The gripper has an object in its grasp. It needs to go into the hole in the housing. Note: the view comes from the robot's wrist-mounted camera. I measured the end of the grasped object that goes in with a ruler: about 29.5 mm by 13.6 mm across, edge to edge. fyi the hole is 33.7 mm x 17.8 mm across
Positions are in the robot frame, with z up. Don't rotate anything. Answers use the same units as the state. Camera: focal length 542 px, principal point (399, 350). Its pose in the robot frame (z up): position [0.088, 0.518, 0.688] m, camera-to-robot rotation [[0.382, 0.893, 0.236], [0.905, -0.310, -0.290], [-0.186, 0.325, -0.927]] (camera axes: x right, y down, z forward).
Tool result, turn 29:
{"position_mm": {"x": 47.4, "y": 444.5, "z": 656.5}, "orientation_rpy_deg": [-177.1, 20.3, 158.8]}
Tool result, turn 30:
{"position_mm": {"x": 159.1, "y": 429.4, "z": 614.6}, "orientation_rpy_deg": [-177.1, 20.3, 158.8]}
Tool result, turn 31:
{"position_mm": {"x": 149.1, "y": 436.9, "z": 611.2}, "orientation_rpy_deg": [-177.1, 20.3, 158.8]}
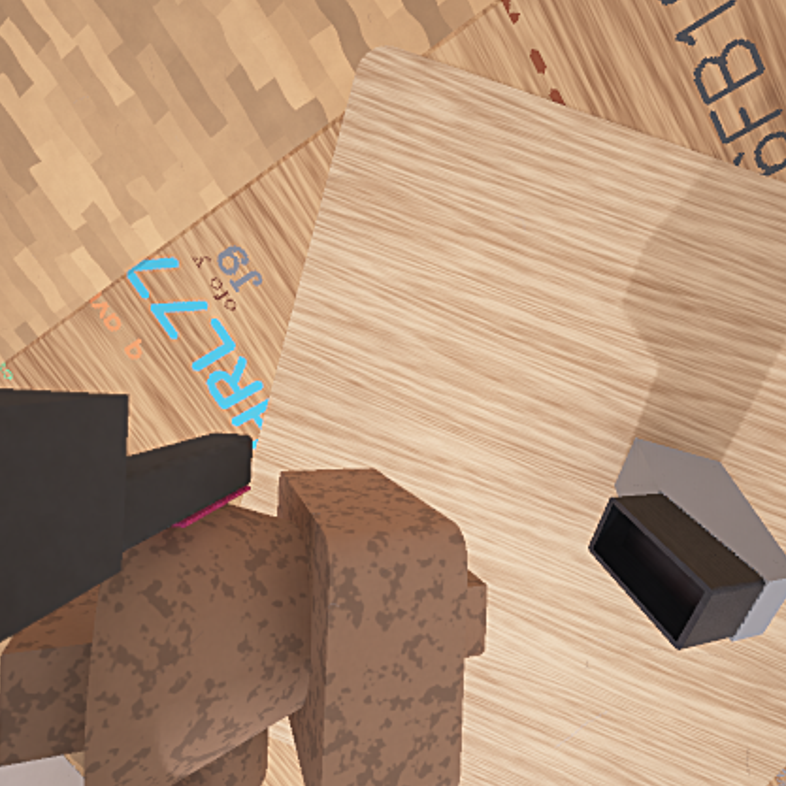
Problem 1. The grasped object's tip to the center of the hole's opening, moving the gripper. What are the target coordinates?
{"x": 185.0, "y": 475.9, "z": 574.2}

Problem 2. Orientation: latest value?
[-177.1, 20.3, 158.8]

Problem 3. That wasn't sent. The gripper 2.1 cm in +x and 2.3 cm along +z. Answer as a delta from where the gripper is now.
{"x": 21.0, "y": 0.0, "z": 23.0}

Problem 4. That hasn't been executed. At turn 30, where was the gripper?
{"x": 159.1, "y": 429.4, "z": 614.6}
